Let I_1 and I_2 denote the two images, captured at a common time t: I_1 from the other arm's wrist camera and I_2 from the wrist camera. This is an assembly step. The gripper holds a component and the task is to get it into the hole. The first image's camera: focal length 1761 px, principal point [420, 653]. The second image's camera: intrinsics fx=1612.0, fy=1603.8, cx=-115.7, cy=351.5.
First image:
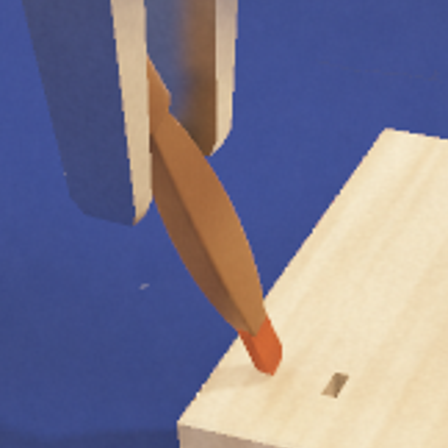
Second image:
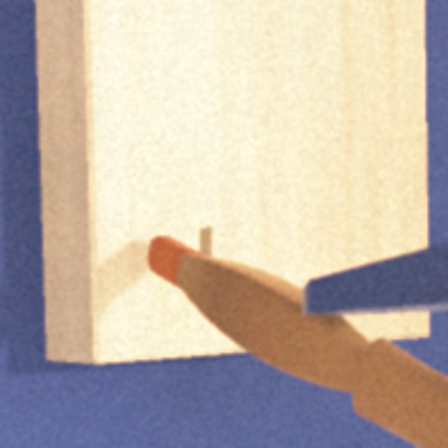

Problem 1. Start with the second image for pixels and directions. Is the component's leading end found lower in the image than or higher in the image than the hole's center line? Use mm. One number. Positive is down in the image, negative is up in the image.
0.0
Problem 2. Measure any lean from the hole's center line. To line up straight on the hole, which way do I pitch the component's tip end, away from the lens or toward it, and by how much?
Toward the lens, 8.6°
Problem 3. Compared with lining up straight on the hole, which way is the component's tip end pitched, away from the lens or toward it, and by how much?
Away from the lens, 8.6°
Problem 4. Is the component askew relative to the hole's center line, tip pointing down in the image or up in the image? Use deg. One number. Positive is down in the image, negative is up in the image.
-16.9
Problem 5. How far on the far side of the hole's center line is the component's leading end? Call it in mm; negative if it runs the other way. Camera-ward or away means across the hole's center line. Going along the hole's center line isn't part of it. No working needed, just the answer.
-6.8
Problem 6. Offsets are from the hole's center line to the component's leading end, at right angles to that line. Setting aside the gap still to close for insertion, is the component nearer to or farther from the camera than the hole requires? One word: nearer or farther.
nearer
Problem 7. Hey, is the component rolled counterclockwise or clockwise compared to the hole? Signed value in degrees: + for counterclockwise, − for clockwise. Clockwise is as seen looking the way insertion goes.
-4.0
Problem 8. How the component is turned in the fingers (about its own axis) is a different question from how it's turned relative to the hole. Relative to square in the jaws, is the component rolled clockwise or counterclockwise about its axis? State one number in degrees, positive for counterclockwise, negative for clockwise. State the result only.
-2.0
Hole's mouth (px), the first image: [335, 384]
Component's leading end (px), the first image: [274, 367]
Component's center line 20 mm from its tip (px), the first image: [207, 233]
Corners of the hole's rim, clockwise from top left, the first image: [335, 372], [350, 375], [336, 397], [321, 394]
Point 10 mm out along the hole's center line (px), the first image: [331, 303]
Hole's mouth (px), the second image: [205, 246]
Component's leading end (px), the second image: [152, 248]
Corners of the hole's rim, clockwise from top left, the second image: [198, 227], [212, 226], [213, 266], [199, 267]
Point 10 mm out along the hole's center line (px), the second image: [277, 244]
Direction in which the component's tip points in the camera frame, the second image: [-0.33, -0.33, 0.88]
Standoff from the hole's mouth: 0.5 mm
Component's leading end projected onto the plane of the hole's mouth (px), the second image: [148, 248]
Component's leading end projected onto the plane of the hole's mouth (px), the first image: [274, 371]
